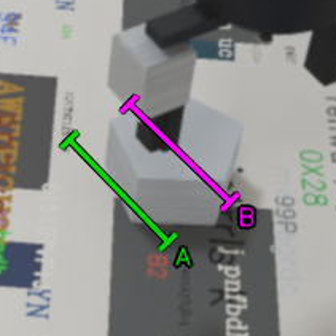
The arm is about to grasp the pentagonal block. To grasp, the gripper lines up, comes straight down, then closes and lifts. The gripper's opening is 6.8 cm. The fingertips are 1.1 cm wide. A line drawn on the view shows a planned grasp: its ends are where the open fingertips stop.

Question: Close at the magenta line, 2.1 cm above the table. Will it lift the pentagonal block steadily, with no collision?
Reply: Yes.
